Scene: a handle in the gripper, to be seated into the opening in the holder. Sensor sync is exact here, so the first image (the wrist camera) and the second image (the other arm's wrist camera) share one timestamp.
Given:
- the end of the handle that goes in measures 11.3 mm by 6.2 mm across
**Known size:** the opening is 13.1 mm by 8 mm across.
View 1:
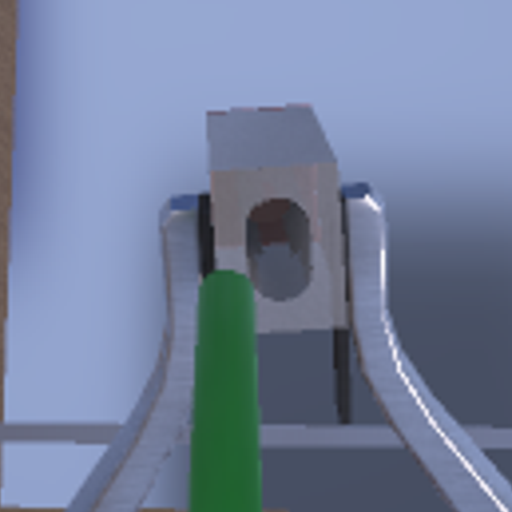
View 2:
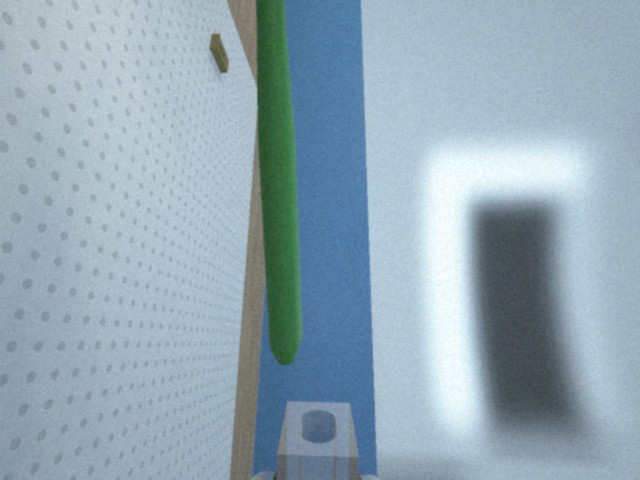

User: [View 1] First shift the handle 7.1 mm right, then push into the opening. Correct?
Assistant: Not yet. Tilt the handle's tail end 3.0 degrees right and 8.7 degrees to the near side, pivoting on its leading end. Twist it 6.3 degrees counterclockwise, as seen from its tail end. Then make that move, and guide it straight in.
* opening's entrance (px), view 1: (279, 249)
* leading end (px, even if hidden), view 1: (225, 299)
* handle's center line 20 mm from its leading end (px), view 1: (224, 397)
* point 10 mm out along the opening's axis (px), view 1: (284, 275)
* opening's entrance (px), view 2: (318, 425)
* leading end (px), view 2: (287, 357)
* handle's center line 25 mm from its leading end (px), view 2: (282, 246)
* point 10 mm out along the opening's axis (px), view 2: (318, 380)
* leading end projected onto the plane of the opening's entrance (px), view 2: (286, 425)
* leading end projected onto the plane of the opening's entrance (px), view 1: (222, 258)
